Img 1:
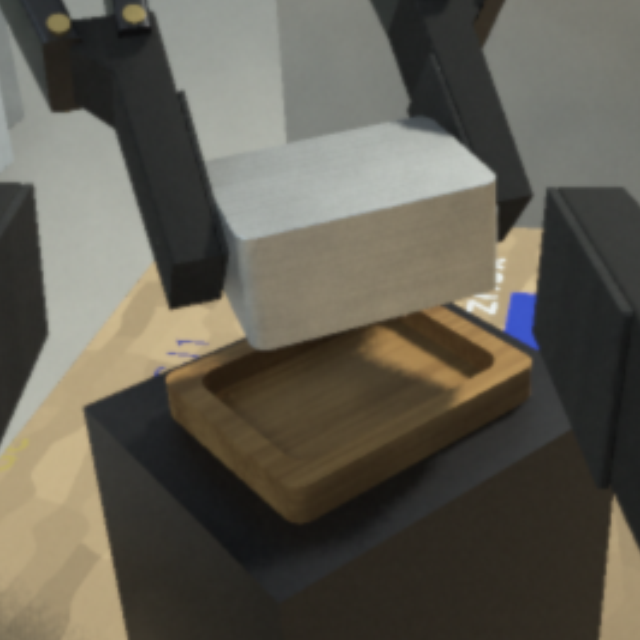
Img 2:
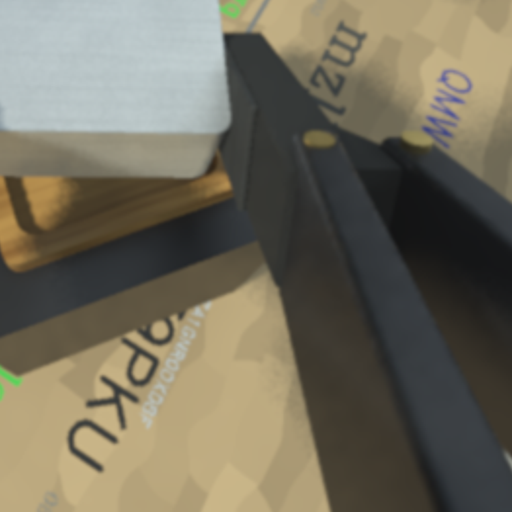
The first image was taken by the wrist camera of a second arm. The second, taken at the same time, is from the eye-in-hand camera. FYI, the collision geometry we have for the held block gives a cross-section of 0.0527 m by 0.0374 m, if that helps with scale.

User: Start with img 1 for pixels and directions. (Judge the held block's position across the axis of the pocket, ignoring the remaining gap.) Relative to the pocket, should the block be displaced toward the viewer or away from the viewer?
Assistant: Toward the viewer
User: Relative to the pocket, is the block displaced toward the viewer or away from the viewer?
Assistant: Away from the viewer
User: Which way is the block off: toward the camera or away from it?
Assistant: Away from the camera, 1 mm.
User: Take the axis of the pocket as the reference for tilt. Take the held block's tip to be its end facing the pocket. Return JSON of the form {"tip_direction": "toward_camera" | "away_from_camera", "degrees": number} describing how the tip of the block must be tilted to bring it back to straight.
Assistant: {"tip_direction": "toward_camera", "degrees": 2}
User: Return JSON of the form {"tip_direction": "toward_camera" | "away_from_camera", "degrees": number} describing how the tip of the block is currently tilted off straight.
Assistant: {"tip_direction": "away_from_camera", "degrees": 2}
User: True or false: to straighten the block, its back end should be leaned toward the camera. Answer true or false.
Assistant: false
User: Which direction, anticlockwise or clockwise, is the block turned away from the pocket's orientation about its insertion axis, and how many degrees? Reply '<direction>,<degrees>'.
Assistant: clockwise,19
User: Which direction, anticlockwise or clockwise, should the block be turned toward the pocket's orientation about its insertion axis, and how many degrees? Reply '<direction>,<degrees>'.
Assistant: anticlockwise,19
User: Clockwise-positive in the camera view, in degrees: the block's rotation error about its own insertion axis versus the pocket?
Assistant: 19°
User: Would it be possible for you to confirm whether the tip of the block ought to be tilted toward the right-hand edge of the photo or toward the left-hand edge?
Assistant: It ought to be tilted toward the left-hand edge.
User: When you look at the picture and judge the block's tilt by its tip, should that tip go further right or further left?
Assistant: The tip should go further left.
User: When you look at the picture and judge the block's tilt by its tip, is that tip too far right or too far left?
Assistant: The tip is too far right.
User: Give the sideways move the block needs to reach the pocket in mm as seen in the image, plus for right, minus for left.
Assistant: -1 mm
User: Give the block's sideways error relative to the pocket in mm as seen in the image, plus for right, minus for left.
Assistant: +1 mm
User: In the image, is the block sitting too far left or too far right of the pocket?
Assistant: Right
